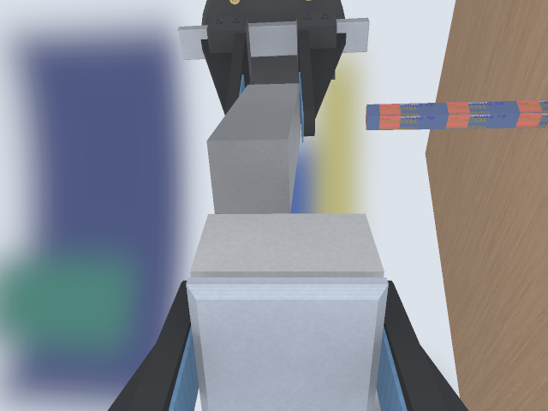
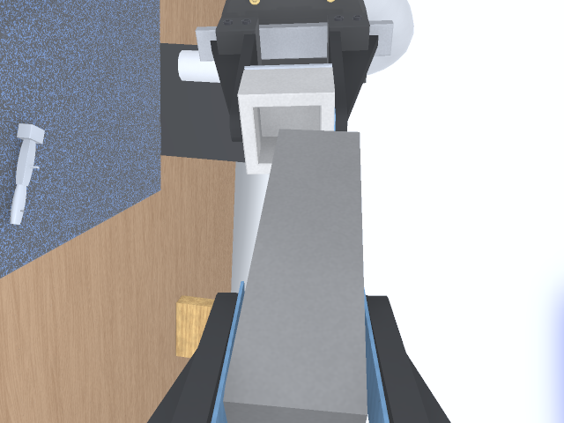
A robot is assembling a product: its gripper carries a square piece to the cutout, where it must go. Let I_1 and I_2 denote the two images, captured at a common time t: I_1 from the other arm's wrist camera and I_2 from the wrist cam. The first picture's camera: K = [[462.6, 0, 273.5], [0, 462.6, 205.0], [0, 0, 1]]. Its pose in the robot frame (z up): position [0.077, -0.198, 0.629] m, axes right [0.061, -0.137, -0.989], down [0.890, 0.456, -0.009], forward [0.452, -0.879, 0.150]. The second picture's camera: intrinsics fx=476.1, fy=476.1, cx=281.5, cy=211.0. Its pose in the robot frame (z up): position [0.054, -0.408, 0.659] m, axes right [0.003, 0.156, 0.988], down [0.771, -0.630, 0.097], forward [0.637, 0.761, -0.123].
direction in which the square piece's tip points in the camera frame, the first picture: [-0.09, 0.43, -0.90]
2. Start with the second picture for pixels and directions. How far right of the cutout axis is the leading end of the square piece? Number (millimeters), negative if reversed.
9
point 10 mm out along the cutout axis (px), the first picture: (286,250)
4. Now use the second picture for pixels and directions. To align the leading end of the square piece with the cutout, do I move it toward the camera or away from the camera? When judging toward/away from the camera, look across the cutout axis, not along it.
away
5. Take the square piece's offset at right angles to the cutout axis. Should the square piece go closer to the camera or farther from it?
Farther
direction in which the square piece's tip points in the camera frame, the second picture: [0.11, -0.66, 0.75]
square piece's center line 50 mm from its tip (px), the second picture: (304,320)
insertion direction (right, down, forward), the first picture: [-0.02, 0.45, -0.89]
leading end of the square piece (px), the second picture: (318,163)
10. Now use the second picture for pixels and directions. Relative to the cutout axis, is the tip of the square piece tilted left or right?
right
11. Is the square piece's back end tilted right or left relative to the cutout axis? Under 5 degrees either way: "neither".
neither
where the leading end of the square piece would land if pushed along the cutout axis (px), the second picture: (316,110)
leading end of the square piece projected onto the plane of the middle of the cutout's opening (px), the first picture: (239,238)
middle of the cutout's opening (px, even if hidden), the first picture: (286,277)
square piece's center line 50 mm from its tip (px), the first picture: (269,124)
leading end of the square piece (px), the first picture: (249,178)
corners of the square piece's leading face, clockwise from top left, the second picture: (279,128), (359,132), (353,194), (280,191)
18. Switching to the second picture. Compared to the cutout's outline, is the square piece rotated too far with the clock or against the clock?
with
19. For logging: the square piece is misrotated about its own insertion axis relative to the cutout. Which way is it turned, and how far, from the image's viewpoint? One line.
clockwise 2 degrees
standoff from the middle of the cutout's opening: 29 mm
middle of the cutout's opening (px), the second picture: (287,136)
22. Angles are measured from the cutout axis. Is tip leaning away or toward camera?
toward
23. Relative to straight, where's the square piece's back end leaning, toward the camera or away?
It's leaning away from the camera.
